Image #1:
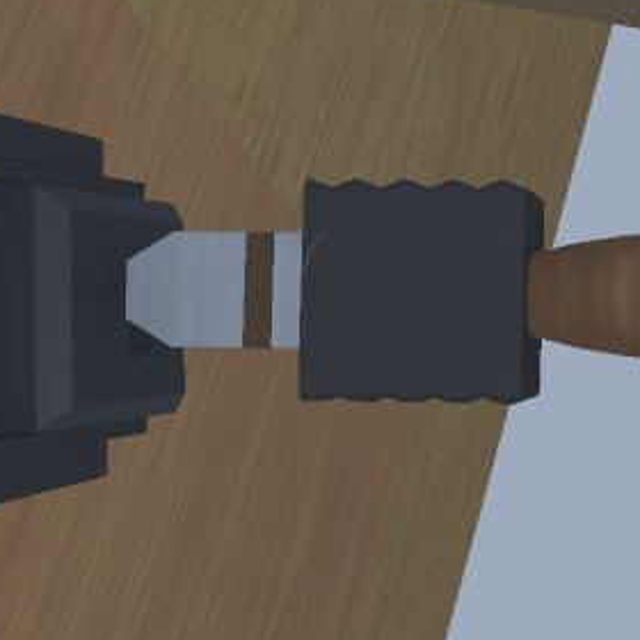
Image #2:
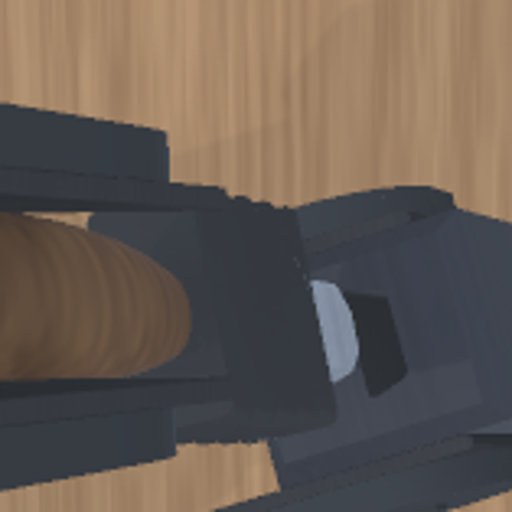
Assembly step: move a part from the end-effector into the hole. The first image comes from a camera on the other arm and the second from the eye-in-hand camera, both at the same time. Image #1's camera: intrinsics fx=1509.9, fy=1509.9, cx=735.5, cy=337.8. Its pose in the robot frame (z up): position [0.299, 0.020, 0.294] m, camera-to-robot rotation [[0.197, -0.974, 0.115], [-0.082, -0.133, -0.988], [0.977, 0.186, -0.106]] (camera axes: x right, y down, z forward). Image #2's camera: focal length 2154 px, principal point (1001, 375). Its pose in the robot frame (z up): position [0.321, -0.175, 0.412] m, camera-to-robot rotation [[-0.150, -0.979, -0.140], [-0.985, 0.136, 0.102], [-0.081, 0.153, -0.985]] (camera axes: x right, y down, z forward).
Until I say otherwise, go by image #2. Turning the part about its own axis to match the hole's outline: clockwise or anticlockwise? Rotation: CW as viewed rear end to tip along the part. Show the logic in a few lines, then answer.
Across its tip, its midline runs from (338, 306) to (350, 361)
Matched to the hole, that would run from (337, 307) to (352, 360)
So it's rolled about 4° clockwise
So: Anticlockwise

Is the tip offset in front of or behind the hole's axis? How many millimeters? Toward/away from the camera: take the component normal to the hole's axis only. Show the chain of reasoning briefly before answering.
Image #2: tip at (344, 334), hole at (376, 339)
Image #1: tip at (131, 289), hole at (141, 304)
Let g be the gap along the axis, d the offset away from image #2's camera, and s the offset downward in image #2
s ≈ -0.2 mm
In image #2 it looks 2.7 mm out along the axis: 0.4 g + 0.92 d = 2.7
In image #1 it looks -0.8 mm out along the axis: 0.89 g - 0.42 d - 0.18 s = -0.8
Solving: g = 0.4 mm, d = 2.8 mm
So: 2.8 mm behind

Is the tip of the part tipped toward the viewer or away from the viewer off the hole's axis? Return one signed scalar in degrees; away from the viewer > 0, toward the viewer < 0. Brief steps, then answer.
Tip at (344, 334)
50 mm back along its center line: (40, 299)
If it were straight, that would be at (10, 298)
The difference has a component of 29.3 px toward the viewer
At about 14.54 px/mm, that's 29.3 / 14.54 = 2.0 mm
Its rear end leans asin(2.0 / 50) = 2° that way, so its tip points away from the viewer
So: 2
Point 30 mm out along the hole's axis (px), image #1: (485, 303)
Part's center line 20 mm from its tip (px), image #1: (366, 292)
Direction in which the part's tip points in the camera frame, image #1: [-1.00, -0.01, 0.07]
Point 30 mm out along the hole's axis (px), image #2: (206, 321)
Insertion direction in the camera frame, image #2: [0.13, 0.03, 0.99]
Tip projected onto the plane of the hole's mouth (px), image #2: (346, 334)
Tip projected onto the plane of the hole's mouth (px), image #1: (126, 289)

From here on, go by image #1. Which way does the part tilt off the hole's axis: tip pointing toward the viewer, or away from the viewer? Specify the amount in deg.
2 deg toward

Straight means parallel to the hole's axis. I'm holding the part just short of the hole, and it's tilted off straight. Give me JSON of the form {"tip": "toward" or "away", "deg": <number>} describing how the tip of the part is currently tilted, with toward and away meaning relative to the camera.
{"tip": "toward", "deg": 2}
